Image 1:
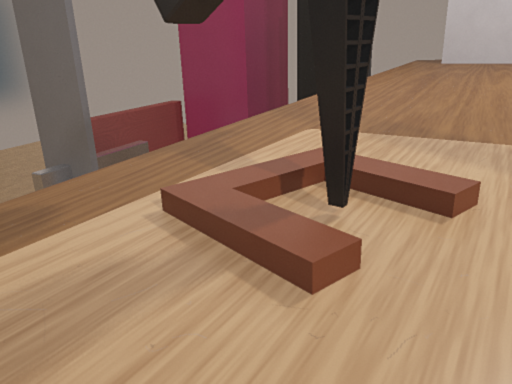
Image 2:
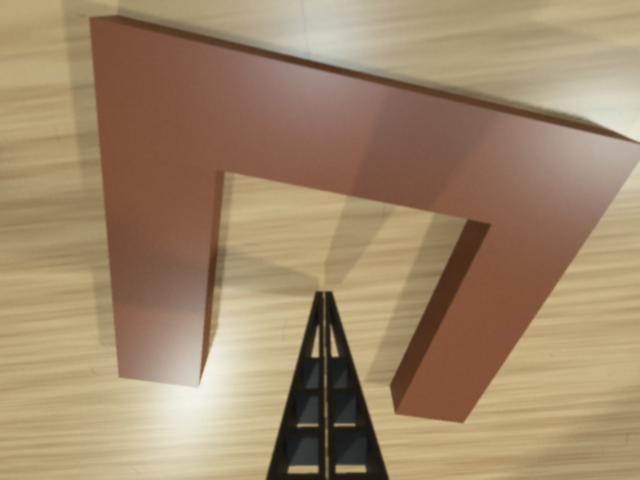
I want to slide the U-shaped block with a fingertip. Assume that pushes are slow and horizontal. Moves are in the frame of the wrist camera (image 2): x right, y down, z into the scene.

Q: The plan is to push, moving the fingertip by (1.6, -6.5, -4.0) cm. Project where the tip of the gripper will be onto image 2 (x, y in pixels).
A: (392, 49)

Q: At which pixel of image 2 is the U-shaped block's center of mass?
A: (341, 242)

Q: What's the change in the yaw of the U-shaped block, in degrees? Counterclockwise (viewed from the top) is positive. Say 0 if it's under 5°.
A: 0
